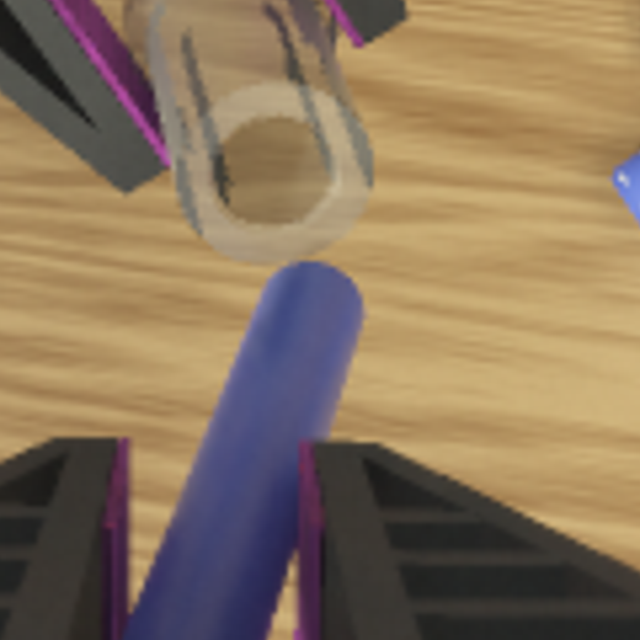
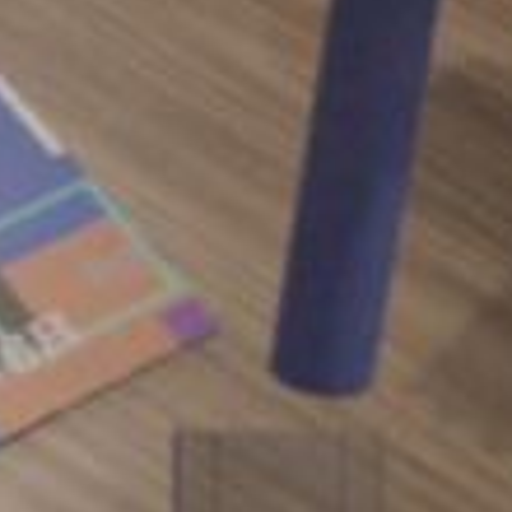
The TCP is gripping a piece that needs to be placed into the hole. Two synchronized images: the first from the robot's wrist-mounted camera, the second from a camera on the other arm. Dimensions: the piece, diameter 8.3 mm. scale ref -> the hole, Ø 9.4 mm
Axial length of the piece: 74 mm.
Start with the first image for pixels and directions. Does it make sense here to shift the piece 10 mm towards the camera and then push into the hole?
Not yet. Tilt the piece's back end 13 deg right and 10 deg away from the camera, pivoting on its tip. Then make that move, and slide it straight in.
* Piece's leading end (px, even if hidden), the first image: (312, 306)
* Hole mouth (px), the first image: (275, 175)
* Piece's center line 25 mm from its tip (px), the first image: (268, 433)
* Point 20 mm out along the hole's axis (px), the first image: (310, 289)
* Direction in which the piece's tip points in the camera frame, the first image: [0.14, -0.41, 0.90]
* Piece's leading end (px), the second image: (318, 387)
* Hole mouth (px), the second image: (278, 430)
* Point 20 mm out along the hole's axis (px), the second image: (277, 159)
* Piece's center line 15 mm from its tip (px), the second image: (350, 198)
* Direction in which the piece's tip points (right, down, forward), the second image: [-0.16, 0.93, 0.33]
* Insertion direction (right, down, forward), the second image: [0.00, 0.99, 0.11]
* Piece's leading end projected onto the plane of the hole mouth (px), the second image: (318, 430)
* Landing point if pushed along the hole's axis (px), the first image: (307, 287)

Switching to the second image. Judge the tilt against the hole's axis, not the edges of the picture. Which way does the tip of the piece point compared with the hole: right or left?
Left

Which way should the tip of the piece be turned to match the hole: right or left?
Right
